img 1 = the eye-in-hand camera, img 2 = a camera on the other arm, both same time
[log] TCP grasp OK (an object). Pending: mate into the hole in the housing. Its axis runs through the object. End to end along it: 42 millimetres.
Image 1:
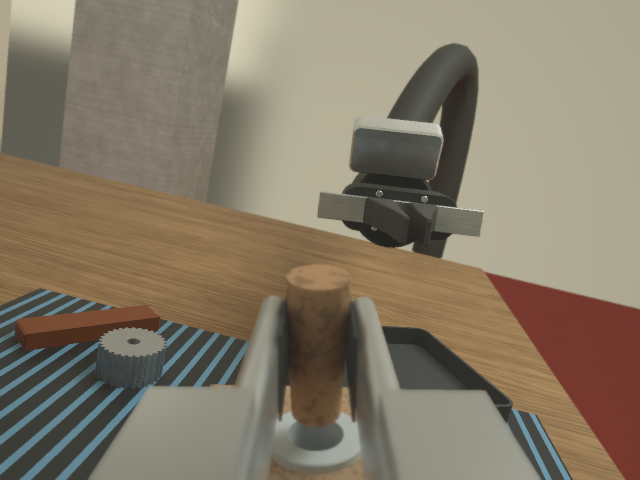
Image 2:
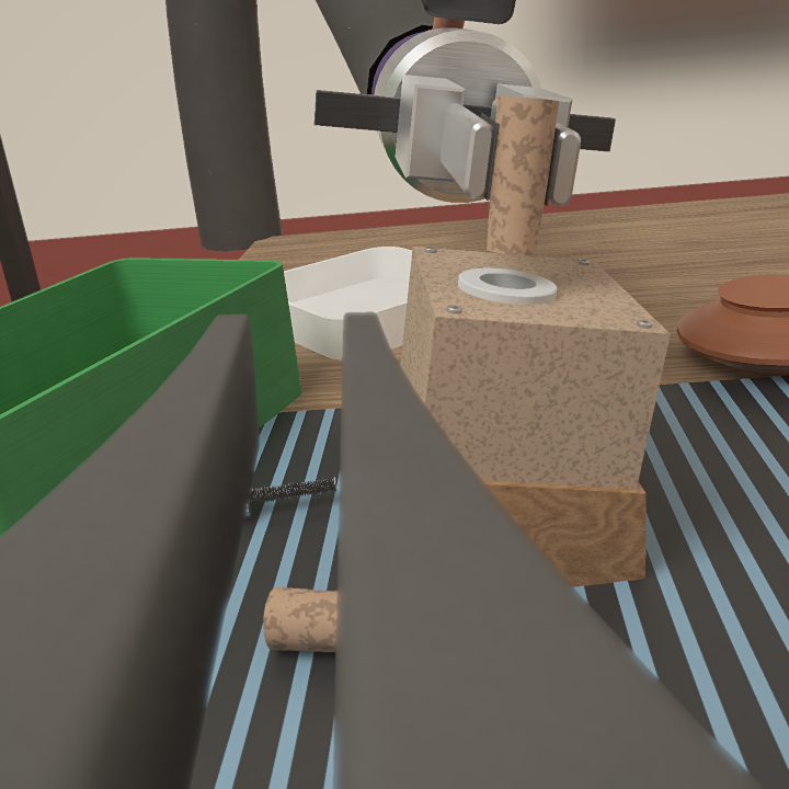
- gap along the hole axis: 8.3 mm
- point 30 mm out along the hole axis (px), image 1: (316, 338)
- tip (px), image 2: (511, 251)
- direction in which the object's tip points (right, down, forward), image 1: [-0.02, 0.95, 0.32]
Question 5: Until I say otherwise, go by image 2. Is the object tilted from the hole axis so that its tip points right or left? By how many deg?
right, 1.9°
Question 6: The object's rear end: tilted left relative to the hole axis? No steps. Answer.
yes
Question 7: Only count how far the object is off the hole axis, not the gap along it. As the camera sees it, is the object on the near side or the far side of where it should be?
the far side
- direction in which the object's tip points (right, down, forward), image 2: [-0.08, 0.96, 0.27]
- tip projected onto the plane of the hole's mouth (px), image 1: (315, 436)
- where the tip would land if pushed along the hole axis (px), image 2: (507, 279)
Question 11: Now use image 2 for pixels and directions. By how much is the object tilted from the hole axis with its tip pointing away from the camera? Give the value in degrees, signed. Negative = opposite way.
-6.1
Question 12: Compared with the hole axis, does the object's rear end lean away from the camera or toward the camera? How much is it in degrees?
away, 6.1°
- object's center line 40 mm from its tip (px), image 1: (318, 283)
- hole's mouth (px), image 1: (315, 433)
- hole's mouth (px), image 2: (508, 280)
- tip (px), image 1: (315, 410)
